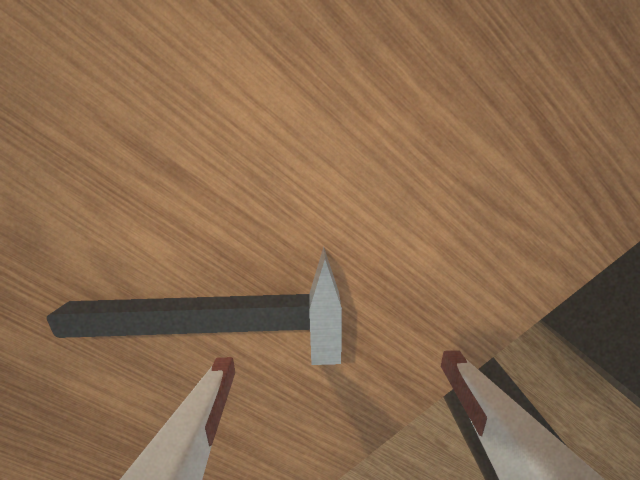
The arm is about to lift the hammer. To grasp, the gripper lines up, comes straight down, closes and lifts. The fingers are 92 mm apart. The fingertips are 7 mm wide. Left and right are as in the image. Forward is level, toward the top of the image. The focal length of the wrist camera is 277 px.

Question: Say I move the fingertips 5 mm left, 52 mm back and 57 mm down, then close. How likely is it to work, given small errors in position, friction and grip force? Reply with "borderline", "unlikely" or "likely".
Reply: likely

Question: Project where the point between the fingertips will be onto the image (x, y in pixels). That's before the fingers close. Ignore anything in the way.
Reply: [321, 357]

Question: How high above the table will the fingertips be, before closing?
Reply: 12 mm

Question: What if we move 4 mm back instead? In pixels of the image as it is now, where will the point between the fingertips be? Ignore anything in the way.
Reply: [338, 369]

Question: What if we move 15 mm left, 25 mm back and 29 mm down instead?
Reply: [307, 357]

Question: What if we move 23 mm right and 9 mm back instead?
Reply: [388, 376]

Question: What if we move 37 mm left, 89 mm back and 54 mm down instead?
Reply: [279, 401]
